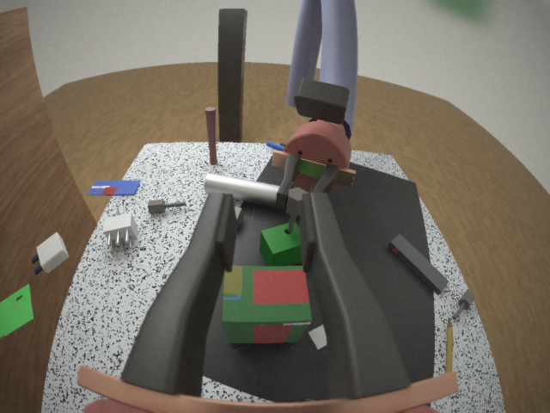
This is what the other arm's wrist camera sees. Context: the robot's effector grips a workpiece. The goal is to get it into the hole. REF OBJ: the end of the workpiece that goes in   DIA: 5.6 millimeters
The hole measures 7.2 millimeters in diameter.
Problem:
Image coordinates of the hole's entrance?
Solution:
x=288, y=231

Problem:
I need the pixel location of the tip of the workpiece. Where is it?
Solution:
x=290, y=230

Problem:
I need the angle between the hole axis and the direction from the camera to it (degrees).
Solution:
40

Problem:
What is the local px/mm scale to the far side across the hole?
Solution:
0.7

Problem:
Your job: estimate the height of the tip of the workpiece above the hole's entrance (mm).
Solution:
2.8

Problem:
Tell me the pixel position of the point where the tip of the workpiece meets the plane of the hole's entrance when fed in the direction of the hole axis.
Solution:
x=289, y=232

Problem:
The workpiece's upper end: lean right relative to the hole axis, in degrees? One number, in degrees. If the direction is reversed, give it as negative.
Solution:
0

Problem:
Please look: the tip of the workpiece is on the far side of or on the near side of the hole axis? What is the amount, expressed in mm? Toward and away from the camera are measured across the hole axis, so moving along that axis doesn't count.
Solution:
0.9 mm to the near side
